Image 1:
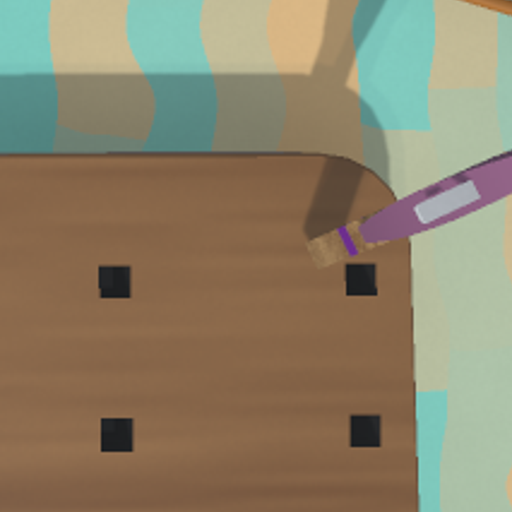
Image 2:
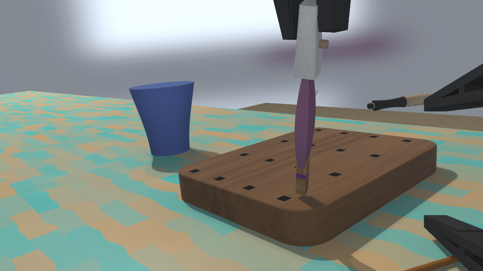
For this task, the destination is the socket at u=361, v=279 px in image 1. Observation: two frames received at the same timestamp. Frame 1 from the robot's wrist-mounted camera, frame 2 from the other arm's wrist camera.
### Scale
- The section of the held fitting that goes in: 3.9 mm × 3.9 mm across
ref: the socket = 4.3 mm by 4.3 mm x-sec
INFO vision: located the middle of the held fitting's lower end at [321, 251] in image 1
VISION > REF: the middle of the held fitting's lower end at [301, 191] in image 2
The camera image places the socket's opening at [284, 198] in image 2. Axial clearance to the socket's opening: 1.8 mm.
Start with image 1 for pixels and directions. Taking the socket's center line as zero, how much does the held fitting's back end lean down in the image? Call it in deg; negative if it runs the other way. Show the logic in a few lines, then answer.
Leading end at [321, 251]
30 mm back along its center line: [455, 195]
If it were straight, that would be at [409, 274]
The difference has a component of 88.5 px up in the image
At about 8.66 px/mm, that's 88.5 / 8.66 = 10.2 mm
Its back end leans asin(10.2 / 30) = 20° that way, so its leading end points down in the image
=> -20
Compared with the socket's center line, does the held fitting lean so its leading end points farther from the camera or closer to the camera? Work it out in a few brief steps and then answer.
Leading end at [321, 251]
30 mm back along its center line: [455, 195]
If it were straight, that would be at [409, 274]
The difference has a component of 34.7 px farther from the camera
At about 8.5 px/mm, that's 34.7 / 8.5 = 4.1 mm
Its back end leans asin(4.1 / 30) = 8° that way, so its leading end points closer to the camera
=> Closer
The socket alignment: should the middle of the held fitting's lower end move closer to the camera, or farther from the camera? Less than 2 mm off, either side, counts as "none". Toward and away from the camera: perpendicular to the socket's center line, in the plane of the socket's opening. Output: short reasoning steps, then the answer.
Image 1: leading end at [321, 251], socket at [361, 279]
Image 2: leading end at [301, 191], socket at [284, 198]
Let g be the gap along the axis, d the offset away from image 1's camera, and s the offset downward in image 1
s ≈ -2.2 mm
In image 1 it looks -5.8 mm out along the axis: 0.36 g + 0.93 d + 0.01 s = -5.8
In image 2 it looks 2.3 mm out along the axis: 0.92 g - 0.2 d + 0.33 s = 2.3
Solving: g = 1.8 mm, d = -6.9 mm
=> Farther
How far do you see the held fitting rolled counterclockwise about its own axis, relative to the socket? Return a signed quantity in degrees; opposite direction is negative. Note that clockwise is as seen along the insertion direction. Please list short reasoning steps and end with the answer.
Across its leading end, its midline runs from [315, 238] to [328, 264]
Matched to the socket, that would run from [319, 237] to [323, 265]
So it's rolled about 21° counterclockwise
=> 21
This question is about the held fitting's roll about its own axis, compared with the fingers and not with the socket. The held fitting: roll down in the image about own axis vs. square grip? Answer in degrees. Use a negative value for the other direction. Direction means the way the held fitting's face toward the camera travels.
18
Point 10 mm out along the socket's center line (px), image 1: [389, 287]
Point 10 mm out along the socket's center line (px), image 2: [282, 174]
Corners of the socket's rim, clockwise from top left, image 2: [276, 198], [283, 195], [292, 197], [284, 201]
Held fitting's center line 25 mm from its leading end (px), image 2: [304, 139]
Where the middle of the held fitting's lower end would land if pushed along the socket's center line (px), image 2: [301, 195]
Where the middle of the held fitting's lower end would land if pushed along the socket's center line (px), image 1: [317, 250]
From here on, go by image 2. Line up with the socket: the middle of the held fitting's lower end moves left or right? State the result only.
Left
